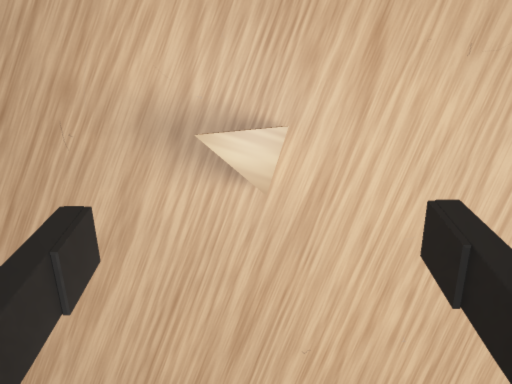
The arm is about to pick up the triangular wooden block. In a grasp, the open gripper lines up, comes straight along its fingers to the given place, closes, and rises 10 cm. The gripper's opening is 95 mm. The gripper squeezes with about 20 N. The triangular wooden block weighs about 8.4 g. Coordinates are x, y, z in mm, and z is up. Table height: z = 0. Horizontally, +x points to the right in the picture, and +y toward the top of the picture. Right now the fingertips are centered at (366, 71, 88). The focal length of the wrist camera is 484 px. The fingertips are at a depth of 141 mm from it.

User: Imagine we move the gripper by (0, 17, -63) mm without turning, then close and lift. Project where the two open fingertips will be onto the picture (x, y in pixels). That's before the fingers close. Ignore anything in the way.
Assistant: (144, 160) and (373, 156)

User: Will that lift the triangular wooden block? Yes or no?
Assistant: No

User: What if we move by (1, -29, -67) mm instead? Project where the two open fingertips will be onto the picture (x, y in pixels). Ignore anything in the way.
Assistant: (152, 263) and (369, 260)

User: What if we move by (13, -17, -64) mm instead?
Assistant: (178, 238) and (400, 234)
